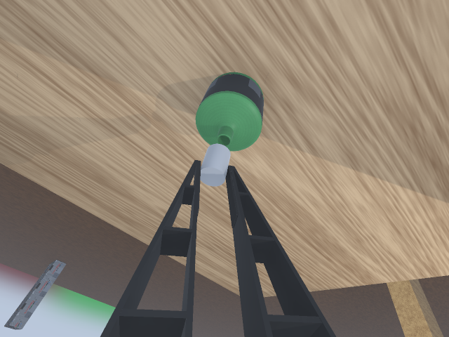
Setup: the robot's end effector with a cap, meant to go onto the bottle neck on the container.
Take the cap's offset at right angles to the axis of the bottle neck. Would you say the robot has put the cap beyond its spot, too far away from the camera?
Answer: Yes

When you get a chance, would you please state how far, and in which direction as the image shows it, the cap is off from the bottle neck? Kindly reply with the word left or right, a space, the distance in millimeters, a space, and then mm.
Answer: left 1 mm
